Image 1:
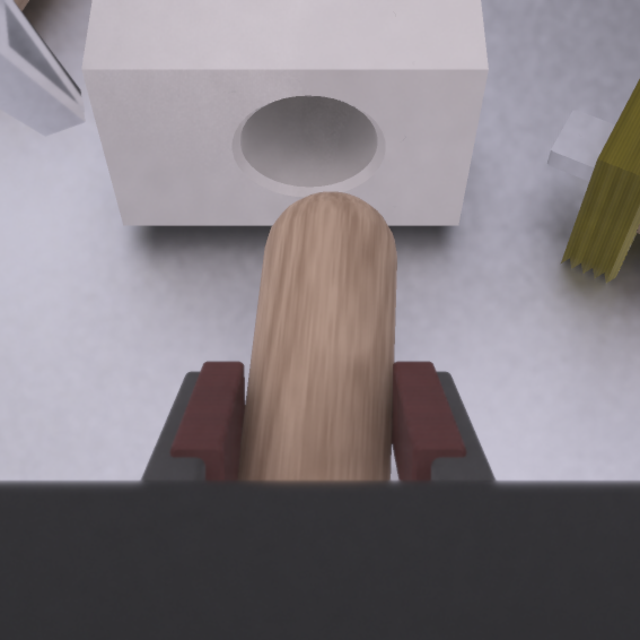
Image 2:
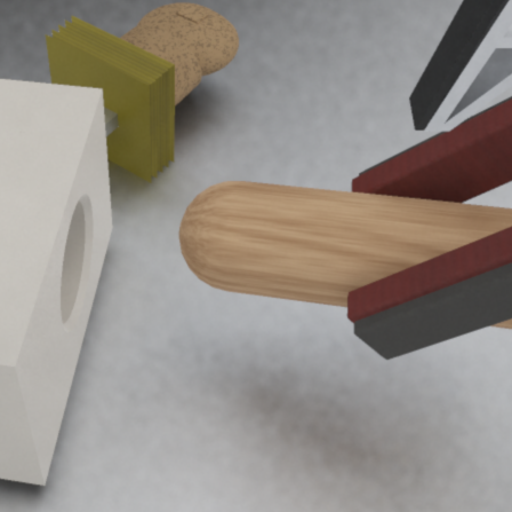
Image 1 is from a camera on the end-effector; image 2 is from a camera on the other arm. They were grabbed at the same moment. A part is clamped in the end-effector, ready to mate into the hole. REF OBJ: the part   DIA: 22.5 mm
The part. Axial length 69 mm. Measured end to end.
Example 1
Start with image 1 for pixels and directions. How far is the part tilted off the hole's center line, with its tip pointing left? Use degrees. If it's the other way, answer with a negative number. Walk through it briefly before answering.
Tip at (334,209)
50 mm back along its center line: (314,463)
If it were straight, that would be at (336,476)
The difference has a component of 22.3 px left
At about 6.71 px/mm, that's 22.3 / 6.71 = 3.3 mm
Its rear end leans asin(3.3 / 50) = 4° that way, so its tip points right
So: -4
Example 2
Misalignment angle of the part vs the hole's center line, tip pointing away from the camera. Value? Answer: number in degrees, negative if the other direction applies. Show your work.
If it were straight, the part would be seen about 53° from end-on
It's seen about 48° from end-on
Its rear end leans 53 - 48 = 5° closer to the camera, so its tip points farther from the camera
So: 5
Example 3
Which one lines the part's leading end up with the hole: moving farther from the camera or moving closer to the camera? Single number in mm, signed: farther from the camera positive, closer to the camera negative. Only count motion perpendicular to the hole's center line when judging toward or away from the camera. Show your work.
Image 1: tip at (334,209), hole at (308,149)
Image 2: tip at (181,230), hole at (77,262)
Let g be the gap along the axis, d the offset away from image 1's camera, and s the offset to the right in image 1
s ≈ 4.6 mm
In image 1 it looks 10.3 mm out along the axis: 0.76 g + 0.65 d - 0.01 s = 10.3
In image 2 it looks 20.1 mm out along the axis: 0.98 g + 0.16 d + 0.12 s = 20.1
Solving: g = 21.4 mm, d = -9.2 mm
So: 9.2
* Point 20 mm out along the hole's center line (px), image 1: (308,234)
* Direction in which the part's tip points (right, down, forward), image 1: [0.07, -0.82, 0.57]
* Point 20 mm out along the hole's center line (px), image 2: (170,274)
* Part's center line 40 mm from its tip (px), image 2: (382,253)
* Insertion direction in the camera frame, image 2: [-0.98, -0.12, 0.13]
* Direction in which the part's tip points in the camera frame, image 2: [-0.96, -0.12, 0.24]
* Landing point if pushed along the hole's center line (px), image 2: (79,217)
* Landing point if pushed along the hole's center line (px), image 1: (333,116)
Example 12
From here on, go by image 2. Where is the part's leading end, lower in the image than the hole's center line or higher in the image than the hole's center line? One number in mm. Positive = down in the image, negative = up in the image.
-9.4
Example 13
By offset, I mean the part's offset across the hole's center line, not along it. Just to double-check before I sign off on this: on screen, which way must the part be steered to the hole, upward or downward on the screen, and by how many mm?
Downward, 9.4 mm
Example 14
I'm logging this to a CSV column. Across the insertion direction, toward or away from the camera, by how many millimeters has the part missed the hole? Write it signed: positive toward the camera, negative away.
4.3
